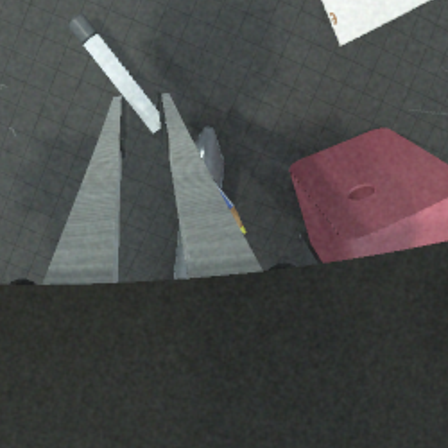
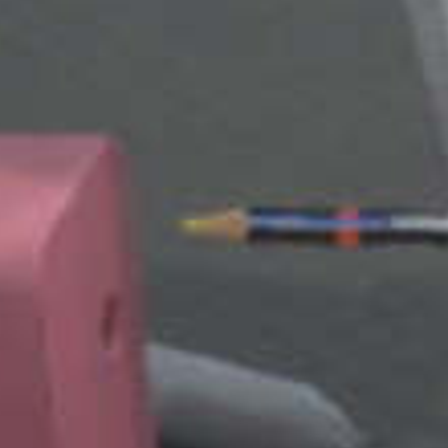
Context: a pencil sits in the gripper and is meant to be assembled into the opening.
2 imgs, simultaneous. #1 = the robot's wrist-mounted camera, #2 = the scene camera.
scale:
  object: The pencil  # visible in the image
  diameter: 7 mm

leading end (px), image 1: (245, 232)
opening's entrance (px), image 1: (361, 191)
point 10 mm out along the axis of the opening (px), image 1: (355, 167)
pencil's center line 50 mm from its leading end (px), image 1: (157, 124)
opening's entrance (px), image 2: (111, 325)
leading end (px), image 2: (181, 225)
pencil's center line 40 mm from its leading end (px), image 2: (407, 228)
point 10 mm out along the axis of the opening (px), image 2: (171, 326)
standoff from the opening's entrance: 0 mm
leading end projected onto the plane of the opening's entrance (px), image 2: (180, 225)
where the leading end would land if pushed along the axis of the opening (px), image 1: (245, 233)

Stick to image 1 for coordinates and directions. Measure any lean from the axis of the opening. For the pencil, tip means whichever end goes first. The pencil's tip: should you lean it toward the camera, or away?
away

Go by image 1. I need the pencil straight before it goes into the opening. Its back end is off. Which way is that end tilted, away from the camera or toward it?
Away from the camera.

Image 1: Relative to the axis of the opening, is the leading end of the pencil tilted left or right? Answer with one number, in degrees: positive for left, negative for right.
-20

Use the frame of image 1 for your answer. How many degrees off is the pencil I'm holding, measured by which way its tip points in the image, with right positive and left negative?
20°

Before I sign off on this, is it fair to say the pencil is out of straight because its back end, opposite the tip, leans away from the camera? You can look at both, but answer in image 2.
Yes

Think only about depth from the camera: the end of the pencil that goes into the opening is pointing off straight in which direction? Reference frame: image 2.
Toward the camera

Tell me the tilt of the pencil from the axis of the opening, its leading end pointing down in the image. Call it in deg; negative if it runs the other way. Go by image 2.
1

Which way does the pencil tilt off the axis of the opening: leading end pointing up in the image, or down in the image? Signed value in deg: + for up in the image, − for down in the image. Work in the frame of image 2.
-1
